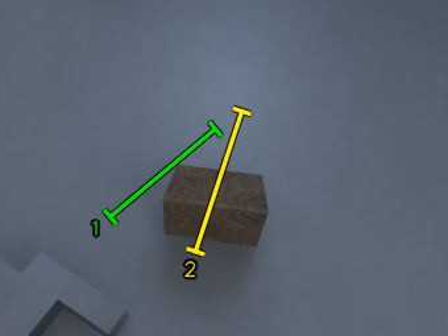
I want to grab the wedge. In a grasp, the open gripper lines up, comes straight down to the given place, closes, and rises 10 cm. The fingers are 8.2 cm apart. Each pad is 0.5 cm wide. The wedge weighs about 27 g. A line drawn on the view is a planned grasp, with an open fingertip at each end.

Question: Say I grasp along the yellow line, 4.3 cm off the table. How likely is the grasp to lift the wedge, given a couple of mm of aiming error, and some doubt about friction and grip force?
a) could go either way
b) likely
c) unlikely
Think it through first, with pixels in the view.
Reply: Open fingertips: [195, 251] and [241, 111]
Way in: clear.
Between the pads: nothing. They close 0.6 cm short of it.
Answer: c
